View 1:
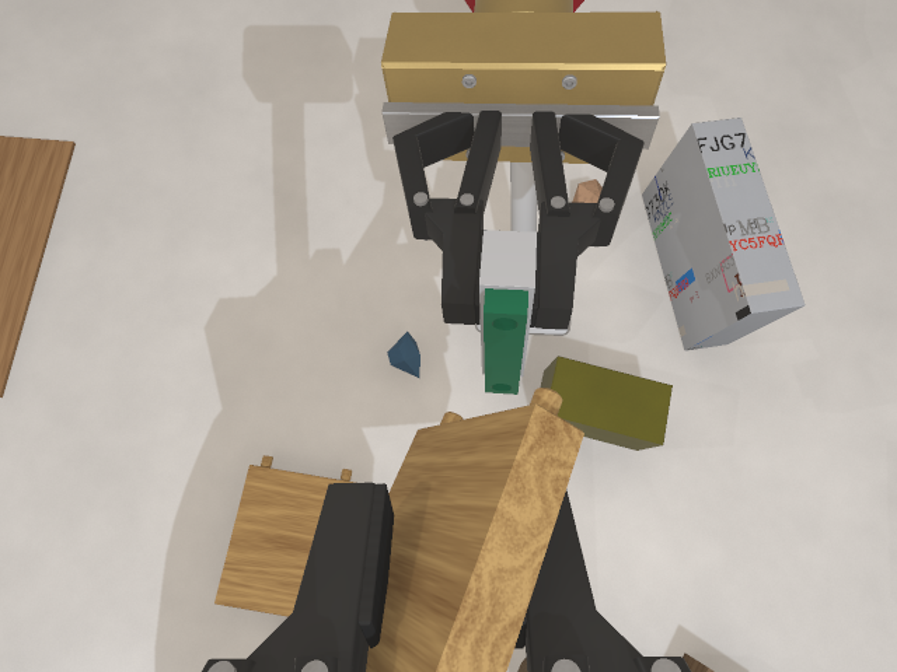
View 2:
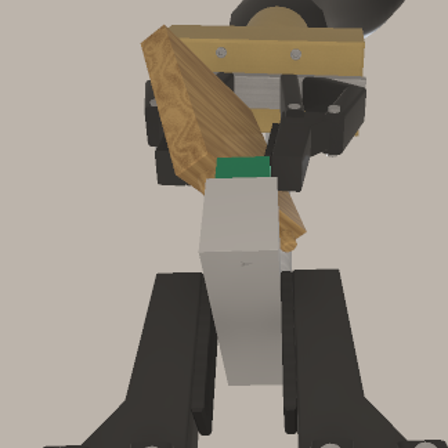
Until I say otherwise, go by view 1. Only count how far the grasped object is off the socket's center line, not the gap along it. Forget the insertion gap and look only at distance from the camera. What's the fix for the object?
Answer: Move it away from the camera.

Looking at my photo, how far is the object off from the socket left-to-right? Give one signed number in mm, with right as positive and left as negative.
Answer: -1.2 mm

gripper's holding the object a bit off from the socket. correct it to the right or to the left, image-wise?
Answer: to the right

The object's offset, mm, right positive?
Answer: -1.2 mm

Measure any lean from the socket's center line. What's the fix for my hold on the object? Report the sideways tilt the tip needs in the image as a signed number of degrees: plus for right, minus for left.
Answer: -17°

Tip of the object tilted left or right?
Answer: Right

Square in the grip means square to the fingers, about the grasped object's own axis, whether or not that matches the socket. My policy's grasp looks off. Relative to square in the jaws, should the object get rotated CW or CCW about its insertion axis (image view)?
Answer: CCW

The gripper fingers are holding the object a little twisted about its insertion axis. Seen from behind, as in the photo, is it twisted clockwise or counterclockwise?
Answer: Clockwise

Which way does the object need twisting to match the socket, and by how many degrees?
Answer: Counterclockwise, 31°
